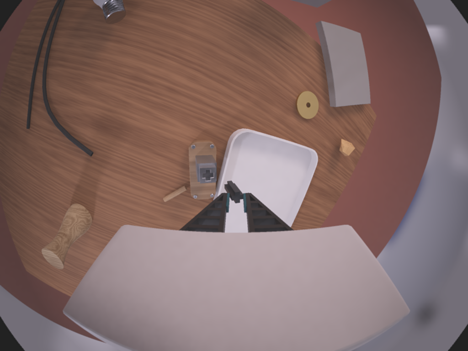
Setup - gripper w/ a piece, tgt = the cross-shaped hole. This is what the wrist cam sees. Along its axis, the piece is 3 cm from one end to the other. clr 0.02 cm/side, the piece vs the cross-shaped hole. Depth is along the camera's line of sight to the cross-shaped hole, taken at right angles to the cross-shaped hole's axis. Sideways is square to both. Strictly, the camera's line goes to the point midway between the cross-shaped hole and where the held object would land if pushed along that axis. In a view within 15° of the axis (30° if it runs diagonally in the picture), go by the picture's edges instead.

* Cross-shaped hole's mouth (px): [208, 175]
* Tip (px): [229, 185]
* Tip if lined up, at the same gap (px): [208, 175]
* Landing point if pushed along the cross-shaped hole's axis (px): [229, 185]
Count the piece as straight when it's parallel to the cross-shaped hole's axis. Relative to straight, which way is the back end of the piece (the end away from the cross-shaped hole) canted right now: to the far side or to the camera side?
Camera side
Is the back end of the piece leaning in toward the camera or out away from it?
toward
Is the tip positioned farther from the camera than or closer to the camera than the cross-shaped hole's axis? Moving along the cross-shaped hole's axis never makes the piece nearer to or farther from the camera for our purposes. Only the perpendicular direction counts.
Farther
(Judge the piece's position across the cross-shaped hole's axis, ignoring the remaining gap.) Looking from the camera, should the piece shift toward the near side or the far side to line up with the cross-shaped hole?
Near side
